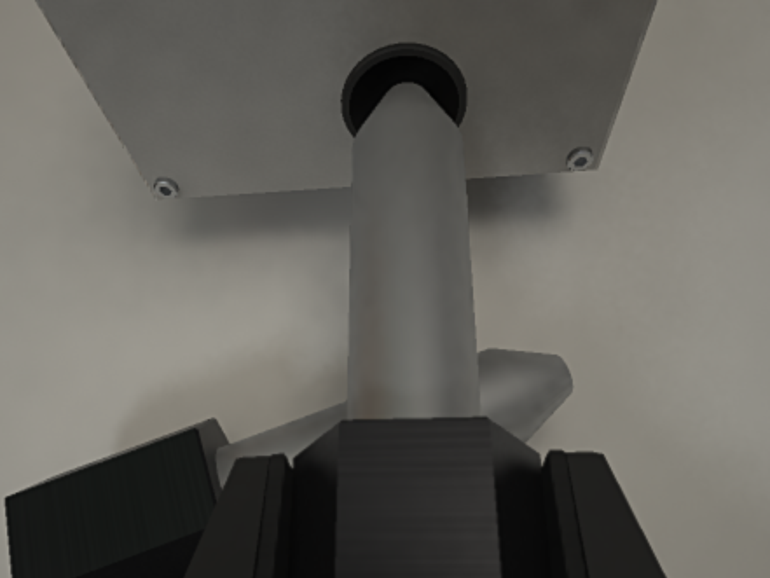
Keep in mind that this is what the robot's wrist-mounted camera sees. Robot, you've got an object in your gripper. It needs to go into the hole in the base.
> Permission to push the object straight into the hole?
Not yet. Tilt the object's back end 3 degrees toward the camera, pivoting on its tip. Move the object 5 mm away from the camera. Then push it straight in.
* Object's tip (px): (406, 102)
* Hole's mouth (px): (403, 108)
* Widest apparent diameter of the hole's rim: 111 px
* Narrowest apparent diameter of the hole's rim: 97 px
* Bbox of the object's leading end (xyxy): [383, 82, 428, 121]
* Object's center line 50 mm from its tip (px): (411, 343)
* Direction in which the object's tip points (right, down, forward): [0.01, -0.94, 0.34]
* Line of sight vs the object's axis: 41 degrees
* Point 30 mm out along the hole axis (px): (405, 230)
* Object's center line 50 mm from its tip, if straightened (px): (410, 337)
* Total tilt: 3 degrees
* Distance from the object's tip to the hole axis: 5 mm
